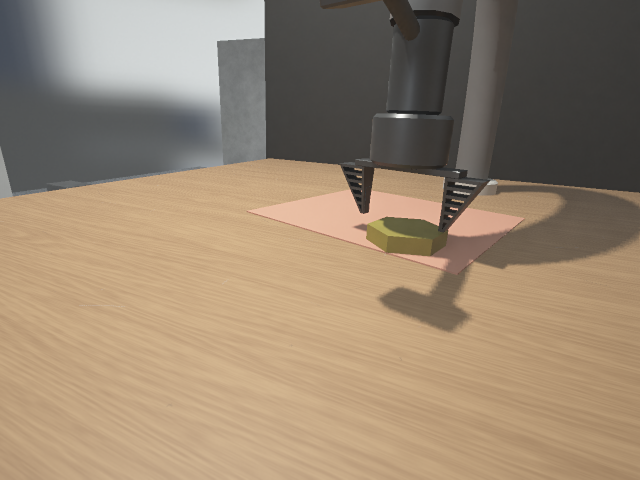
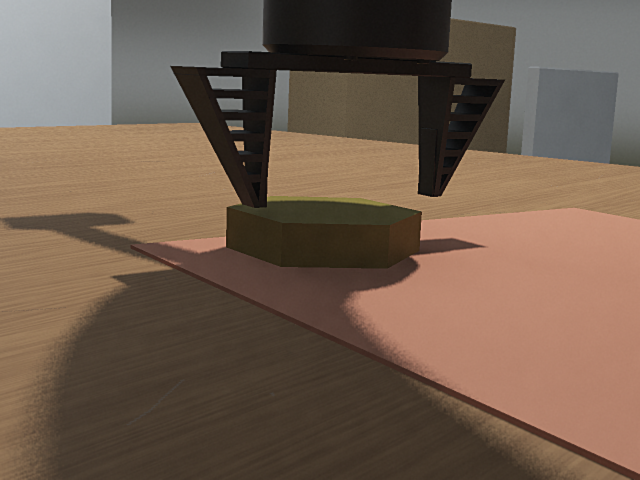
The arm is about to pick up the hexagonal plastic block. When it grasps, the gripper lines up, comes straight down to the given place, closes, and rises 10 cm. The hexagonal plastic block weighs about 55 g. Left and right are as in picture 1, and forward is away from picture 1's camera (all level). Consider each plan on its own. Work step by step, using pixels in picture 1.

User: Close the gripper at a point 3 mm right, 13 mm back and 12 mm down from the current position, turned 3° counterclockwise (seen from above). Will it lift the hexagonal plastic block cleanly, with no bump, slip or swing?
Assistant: Open fingertips: (369, 228) and (447, 247)
Their height above the table: 7 mm
Way in: clear.
The fingers overlap it by 9 mm from their tips.
Width at the pads: 66 mm
Once gripped, the pads press on it head-on.
Weight: about 55 g
Center of mass: (406, 234), 5 mm horizontally from the middle of where it's gripped
The pads can hold that.
Answer: Yes

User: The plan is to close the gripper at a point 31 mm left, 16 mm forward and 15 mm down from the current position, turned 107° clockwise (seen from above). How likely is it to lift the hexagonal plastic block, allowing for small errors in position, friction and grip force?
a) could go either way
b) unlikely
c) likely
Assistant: Open fingertips: (334, 235) and (394, 225)
Their height above the table: 4 mm
Way in: clear.
The fingers overlap it by 12 mm from their tips.
They only catch its edge, so the first finger pushes it aside.
Answer: b

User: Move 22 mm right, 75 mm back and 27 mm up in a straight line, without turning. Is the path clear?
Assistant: Path of the gripper's tip: (400, 221) to (455, 215)
Height above the table: 19 mm to 46 mm
Nothing is in the way.
Answer: Yes
